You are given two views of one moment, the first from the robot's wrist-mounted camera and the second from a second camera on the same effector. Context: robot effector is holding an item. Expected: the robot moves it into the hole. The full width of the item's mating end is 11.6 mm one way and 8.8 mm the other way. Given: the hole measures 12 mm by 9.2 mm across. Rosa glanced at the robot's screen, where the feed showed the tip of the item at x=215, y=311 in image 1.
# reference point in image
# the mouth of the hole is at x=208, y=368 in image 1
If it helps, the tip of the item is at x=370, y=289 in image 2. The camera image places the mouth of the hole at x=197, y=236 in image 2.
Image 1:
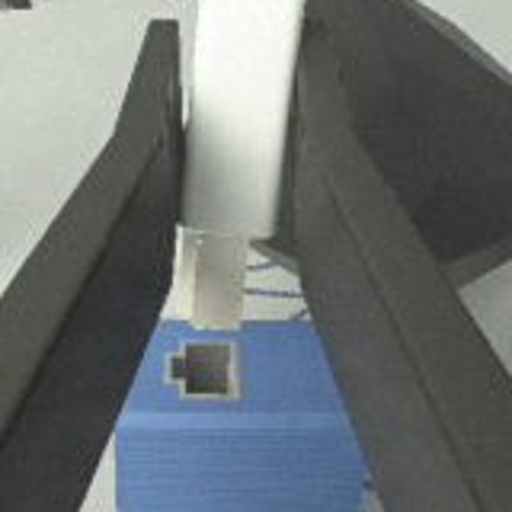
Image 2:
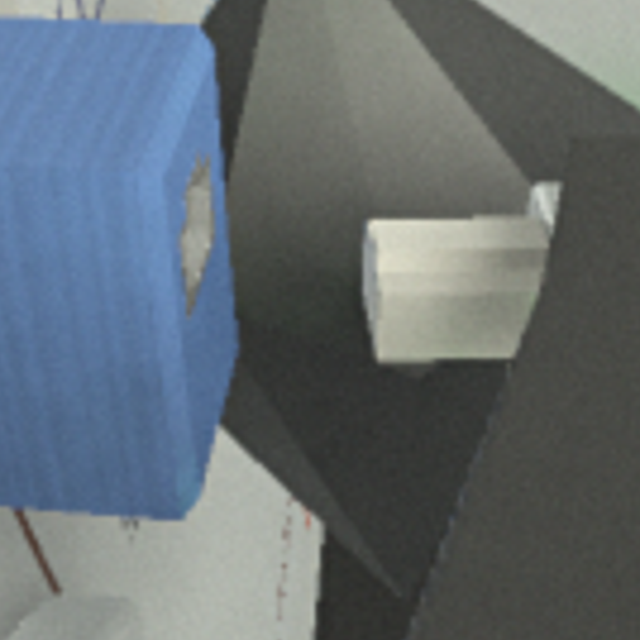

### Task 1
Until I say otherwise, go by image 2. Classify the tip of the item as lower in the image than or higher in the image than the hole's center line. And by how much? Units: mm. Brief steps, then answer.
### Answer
Tip at x=370, y=289, hole at x=197, y=236
Gap along the axis ≈ 16.1 mm
Pushed straight in, it lands at x=185, y=280
Its miss has a component of 44.7 px down in the image
Scale that way ≈ 11.45 px/mm
Offset = 44.7 / 11.45 = 3.9 mm
So: 3.9 mm lower
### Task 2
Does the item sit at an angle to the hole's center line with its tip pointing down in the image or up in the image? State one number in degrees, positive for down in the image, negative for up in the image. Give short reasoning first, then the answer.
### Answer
Tip at x=370, y=289
10 mm back along its center line: x=485, y=287
If it were straight, that would be at x=487, y=294
The difference has a component of 5.8 px up in the image
At about 11.65 px/mm, that's 5.8 / 11.65 = 0.5 mm
Its tail end leans asin(0.5 / 10) = 3° that way, so its tip points down in the image
So: 3
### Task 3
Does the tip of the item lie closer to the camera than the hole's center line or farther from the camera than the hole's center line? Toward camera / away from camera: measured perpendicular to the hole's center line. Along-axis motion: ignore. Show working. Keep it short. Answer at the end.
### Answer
Image 2: tip at x=370, y=289, hole at x=197, y=236
Image 1: tip at x=215, y=311, hole at x=208, y=368
Let g be the gap along the axis, d the offset away from image 2's camera, and s the offset downward in image 2
s ≈ 3.9 mm
In image 2 it looks 14.8 mm out along the axis: 0.98 g + 0.2 d = 14.8
In image 1 it looks 0.6 mm across the axis (right is positive): 0.54 d + 0.84 s = 0.6
Solving: g = 16.1 mm, d = -5.0 mm
So: Closer
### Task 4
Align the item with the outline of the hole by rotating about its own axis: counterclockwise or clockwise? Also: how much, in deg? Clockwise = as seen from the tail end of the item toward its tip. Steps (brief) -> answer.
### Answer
Across its tip, its midline runs from x=368, y=332 to x=372, y=245
Matched to the hole, that would run from x=367, y=330 to x=372, y=247
So it's rolled about 3° clockwise
So: 3 degrees counterclockwise
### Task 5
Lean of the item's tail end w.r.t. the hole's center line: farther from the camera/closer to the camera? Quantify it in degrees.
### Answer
12 degrees farther
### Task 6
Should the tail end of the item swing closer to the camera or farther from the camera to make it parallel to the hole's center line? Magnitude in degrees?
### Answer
12 degrees closer
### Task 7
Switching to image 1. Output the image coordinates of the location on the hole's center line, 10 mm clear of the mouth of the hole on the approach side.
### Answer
x=210, y=318
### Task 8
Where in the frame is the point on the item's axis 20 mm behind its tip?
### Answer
x=230, y=179
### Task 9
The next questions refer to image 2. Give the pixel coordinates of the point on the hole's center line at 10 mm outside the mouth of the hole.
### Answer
x=308, y=241
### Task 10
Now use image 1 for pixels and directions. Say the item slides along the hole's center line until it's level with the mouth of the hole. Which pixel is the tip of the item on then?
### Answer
x=211, y=395
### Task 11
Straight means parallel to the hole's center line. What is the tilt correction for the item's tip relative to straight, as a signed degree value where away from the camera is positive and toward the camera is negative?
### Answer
+11°
